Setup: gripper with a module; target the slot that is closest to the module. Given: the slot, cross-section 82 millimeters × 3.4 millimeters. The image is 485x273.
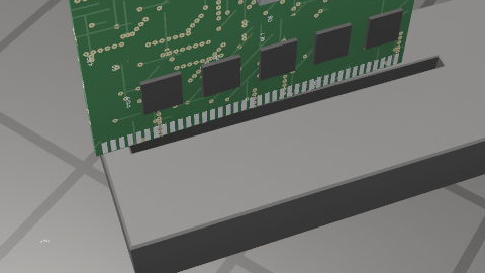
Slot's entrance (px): (293, 101)
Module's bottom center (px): (257, 104)
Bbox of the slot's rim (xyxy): [129, 55, 444, 152]
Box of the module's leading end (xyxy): [102, 60, 395, 154]
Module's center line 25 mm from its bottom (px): (260, 27)
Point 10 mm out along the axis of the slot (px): (295, 74)
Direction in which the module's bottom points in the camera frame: [-0.06, 0.68, 0.73]
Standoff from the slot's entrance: 2.3 mm
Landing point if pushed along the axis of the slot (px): (257, 110)
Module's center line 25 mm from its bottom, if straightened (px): (257, 32)
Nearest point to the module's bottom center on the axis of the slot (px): (293, 95)

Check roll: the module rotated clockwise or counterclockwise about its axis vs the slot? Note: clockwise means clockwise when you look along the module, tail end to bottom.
Counterclockwise

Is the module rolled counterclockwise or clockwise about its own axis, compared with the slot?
Counterclockwise

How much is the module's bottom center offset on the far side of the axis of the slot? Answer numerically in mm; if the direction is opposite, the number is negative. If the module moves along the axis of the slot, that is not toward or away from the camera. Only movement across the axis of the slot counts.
-3.2

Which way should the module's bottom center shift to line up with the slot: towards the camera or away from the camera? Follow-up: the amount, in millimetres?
Away, 3.2 mm

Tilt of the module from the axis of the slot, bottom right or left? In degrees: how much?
Left, 1°

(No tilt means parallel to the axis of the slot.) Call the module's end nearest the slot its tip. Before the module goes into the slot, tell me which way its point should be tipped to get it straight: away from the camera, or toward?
Away
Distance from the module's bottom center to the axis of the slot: 9.4 mm
